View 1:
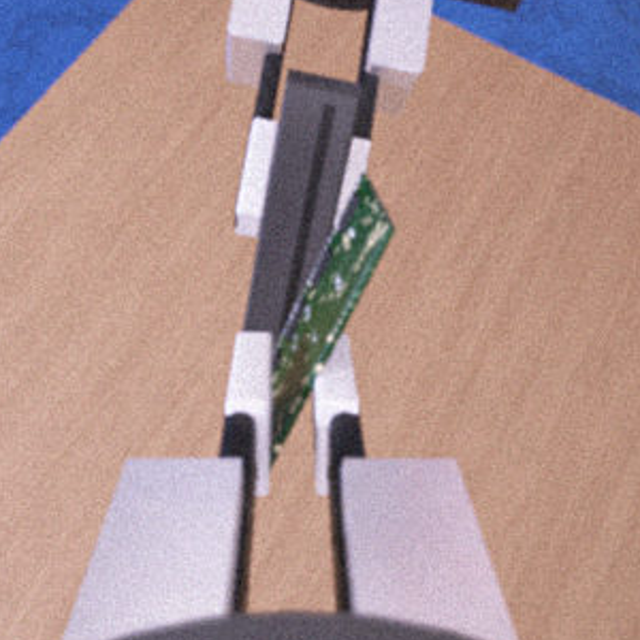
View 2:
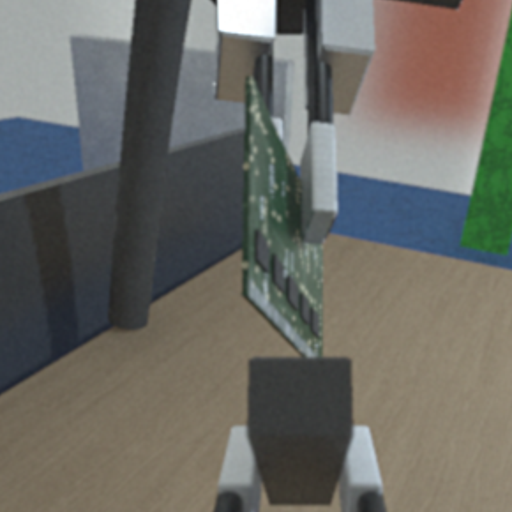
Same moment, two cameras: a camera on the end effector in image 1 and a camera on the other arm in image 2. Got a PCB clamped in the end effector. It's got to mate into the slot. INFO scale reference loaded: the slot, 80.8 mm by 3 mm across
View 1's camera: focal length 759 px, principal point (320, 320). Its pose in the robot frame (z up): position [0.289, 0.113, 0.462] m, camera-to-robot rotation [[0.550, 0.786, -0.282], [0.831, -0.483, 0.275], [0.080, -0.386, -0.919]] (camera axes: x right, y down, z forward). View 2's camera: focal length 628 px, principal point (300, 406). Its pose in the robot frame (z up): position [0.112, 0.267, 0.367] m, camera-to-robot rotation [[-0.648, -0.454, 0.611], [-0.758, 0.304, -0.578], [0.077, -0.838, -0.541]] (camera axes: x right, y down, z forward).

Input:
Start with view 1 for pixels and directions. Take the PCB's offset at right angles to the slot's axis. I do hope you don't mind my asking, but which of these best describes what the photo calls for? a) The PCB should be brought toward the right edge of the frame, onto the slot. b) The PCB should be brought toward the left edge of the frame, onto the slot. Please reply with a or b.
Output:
a

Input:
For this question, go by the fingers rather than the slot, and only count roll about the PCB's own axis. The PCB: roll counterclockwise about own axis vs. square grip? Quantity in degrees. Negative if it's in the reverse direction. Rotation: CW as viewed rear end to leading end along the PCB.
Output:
-24.6

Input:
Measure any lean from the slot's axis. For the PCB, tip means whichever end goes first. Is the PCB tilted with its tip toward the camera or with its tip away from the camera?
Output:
It's tilted 6.5° with its tip away from the camera.

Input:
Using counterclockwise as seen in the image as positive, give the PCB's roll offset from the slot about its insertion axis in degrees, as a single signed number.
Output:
-14.3

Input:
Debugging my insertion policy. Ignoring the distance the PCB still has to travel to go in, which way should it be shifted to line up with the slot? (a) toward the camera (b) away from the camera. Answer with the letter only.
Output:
a

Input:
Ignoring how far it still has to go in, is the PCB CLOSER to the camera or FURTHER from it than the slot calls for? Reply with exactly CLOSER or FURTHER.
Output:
FURTHER
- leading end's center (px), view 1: (294, 314)
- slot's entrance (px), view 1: (300, 250)
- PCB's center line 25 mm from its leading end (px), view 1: (294, 353)
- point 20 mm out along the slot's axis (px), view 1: (299, 279)
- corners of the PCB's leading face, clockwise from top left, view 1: (358, 177), (364, 180), (237, 435), (232, 433)
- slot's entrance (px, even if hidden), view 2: (291, 417)
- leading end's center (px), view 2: (291, 344)
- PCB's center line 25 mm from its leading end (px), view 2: (291, 260)
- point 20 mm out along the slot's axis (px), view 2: (292, 345)
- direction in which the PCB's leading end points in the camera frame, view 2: [0.00, 0.98, -0.18]
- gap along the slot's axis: 24 mm
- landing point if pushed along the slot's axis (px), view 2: (290, 425)
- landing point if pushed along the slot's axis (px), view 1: (296, 276)
